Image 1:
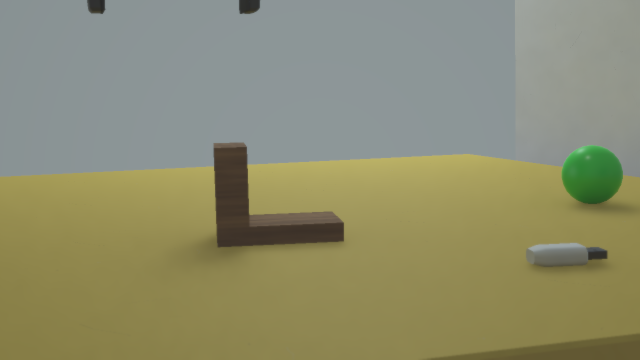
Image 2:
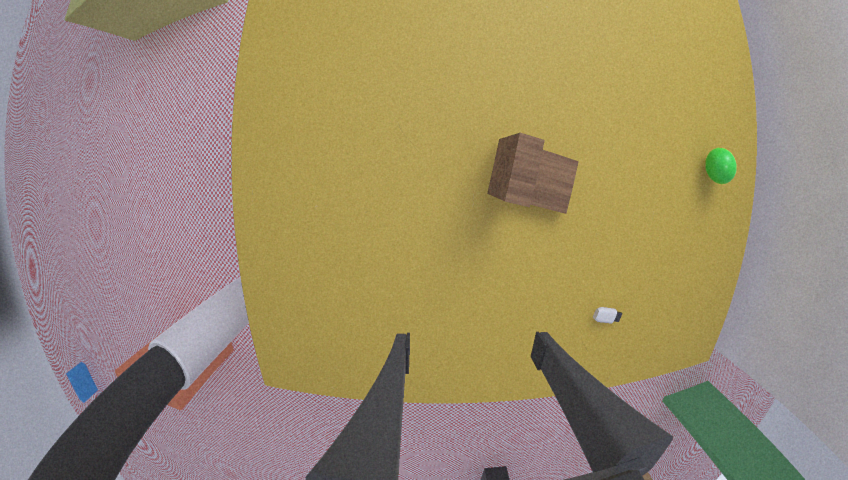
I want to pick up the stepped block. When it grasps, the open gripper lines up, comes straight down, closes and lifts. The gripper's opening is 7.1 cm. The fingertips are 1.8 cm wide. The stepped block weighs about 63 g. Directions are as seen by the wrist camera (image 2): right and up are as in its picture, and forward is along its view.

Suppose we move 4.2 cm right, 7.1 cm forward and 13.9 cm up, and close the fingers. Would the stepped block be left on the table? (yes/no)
no

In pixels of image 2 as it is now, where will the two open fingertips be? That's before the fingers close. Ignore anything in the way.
[467, 139] and [549, 147]
